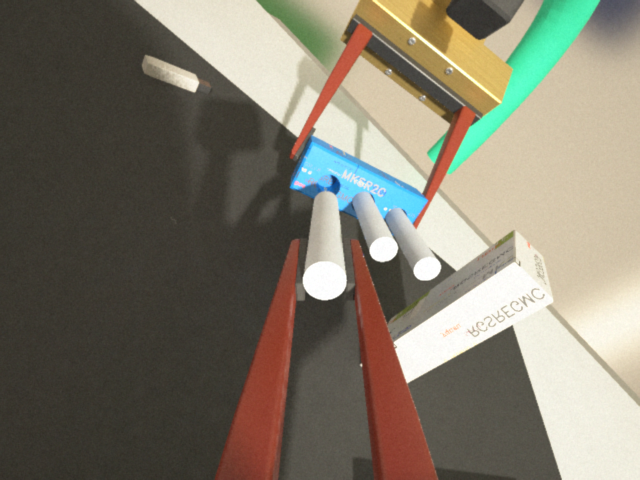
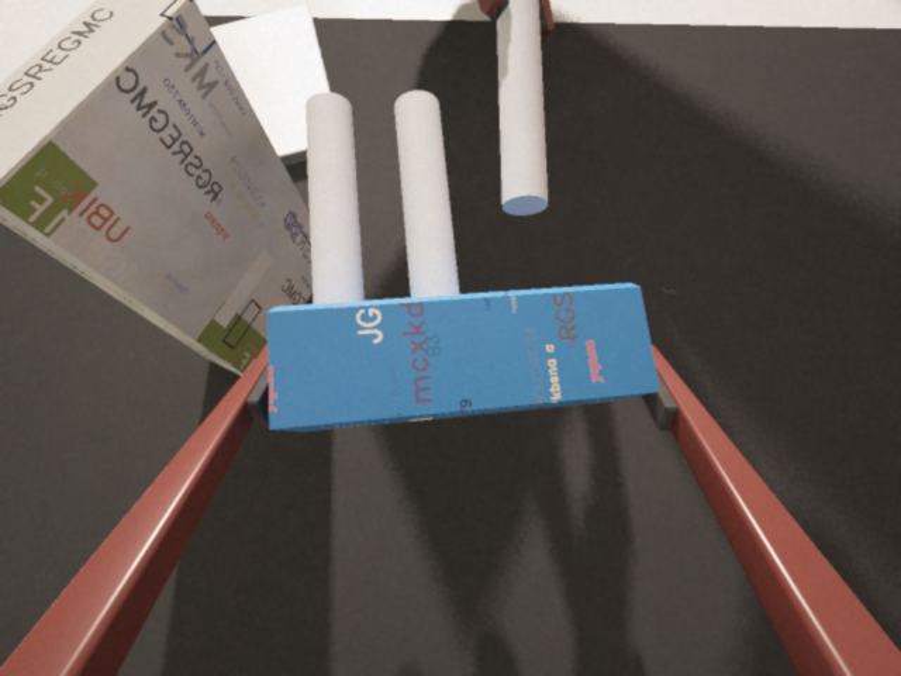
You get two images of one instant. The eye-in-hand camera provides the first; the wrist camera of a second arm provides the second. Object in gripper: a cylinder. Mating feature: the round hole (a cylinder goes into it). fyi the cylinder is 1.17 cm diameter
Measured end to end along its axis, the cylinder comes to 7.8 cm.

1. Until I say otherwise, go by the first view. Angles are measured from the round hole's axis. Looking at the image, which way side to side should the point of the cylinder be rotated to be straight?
Left

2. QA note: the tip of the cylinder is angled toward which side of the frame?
Right

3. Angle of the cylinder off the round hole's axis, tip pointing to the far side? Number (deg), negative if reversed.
5

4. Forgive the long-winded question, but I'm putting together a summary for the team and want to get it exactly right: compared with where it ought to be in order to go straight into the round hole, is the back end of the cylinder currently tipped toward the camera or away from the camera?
Toward

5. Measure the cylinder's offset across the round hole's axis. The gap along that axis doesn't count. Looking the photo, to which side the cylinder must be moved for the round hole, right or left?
Right

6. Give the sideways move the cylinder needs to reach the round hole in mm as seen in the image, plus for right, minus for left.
+3 mm

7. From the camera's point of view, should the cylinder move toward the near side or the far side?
Toward the far side.

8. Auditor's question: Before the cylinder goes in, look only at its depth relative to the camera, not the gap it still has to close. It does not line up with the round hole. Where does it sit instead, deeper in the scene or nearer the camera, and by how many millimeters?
Nearer the camera, 1 mm

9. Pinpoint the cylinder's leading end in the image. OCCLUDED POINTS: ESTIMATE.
(325, 202)

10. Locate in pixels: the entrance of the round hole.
(328, 186)

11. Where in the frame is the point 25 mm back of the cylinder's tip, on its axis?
(325, 219)

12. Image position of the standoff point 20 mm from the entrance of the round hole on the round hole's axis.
(330, 198)

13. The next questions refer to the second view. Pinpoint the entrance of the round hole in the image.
(529, 309)

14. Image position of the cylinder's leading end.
(524, 205)

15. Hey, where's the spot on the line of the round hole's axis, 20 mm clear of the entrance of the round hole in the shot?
(519, 233)

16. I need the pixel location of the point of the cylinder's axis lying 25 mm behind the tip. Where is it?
(521, 118)

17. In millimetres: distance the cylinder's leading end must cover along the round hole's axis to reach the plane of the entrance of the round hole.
28 mm

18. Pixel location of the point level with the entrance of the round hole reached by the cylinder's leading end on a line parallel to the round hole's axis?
(539, 309)

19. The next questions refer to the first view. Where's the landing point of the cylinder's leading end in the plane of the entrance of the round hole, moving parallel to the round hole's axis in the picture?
(323, 185)
